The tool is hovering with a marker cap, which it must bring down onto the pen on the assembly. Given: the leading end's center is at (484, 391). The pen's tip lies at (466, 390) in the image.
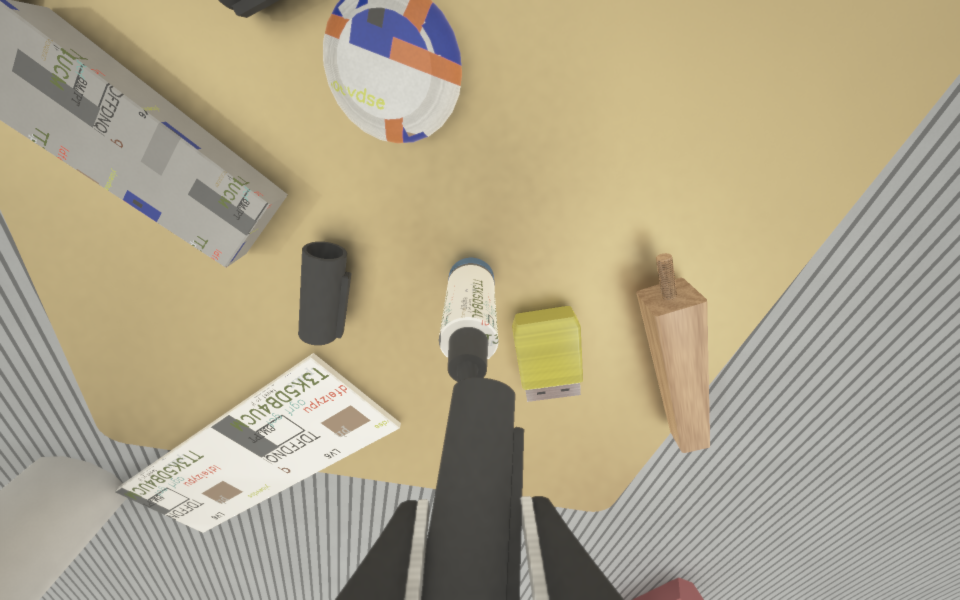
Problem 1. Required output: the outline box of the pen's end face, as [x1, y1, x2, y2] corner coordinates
[459, 385, 473, 395]
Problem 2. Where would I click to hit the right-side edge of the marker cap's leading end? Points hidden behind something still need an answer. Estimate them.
(515, 395)
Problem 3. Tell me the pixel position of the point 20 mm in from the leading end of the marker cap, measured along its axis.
(475, 473)
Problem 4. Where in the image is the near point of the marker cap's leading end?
(483, 377)
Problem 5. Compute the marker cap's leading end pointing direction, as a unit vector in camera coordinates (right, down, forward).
[0.11, -0.75, 0.65]
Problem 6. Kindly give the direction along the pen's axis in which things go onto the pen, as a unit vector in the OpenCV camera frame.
[0.00, -0.50, 0.87]
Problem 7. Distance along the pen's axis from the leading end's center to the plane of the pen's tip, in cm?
0.29 cm
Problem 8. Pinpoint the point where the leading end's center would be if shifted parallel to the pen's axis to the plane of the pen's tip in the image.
(484, 383)
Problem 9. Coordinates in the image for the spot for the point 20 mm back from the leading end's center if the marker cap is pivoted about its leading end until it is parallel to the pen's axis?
(485, 460)
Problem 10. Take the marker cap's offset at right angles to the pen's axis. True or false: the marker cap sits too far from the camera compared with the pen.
False
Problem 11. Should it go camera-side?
No.
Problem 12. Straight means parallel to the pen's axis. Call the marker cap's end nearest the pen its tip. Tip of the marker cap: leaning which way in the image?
Right
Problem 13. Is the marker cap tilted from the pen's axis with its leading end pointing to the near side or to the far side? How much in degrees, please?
19° to the near side
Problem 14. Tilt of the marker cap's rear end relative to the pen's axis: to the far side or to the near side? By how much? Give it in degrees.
19° to the far side
